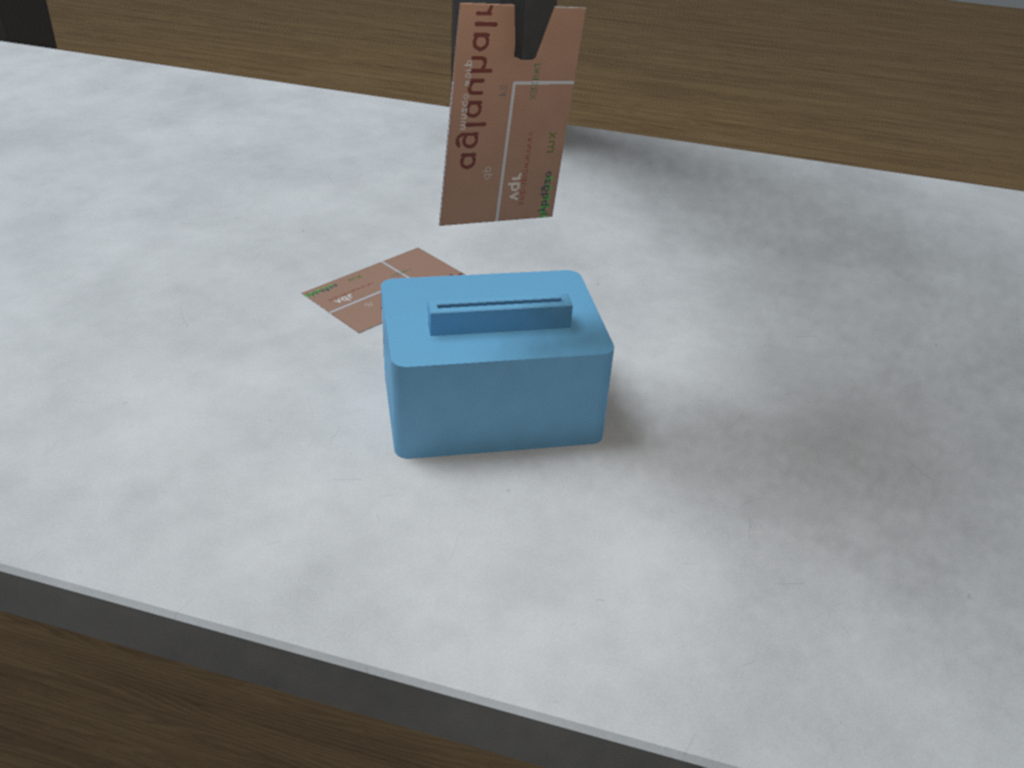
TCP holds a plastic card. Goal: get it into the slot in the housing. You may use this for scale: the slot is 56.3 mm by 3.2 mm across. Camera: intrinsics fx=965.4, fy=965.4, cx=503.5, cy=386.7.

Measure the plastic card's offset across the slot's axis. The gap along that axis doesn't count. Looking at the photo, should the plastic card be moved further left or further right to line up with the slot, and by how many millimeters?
Further right, 3.0 mm
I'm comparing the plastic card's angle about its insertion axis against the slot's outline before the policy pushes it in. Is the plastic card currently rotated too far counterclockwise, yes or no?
Yes.
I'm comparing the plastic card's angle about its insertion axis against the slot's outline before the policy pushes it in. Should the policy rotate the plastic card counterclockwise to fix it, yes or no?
No.
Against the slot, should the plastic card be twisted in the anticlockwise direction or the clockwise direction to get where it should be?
clockwise
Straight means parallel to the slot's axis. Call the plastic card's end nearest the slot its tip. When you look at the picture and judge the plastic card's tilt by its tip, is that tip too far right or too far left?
The tip is too far left.
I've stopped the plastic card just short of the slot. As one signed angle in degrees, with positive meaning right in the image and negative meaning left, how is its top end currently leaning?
4.7°
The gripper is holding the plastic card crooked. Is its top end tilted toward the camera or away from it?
away
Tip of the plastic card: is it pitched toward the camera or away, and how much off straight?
Toward, 5.2°
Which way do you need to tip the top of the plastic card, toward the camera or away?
toward
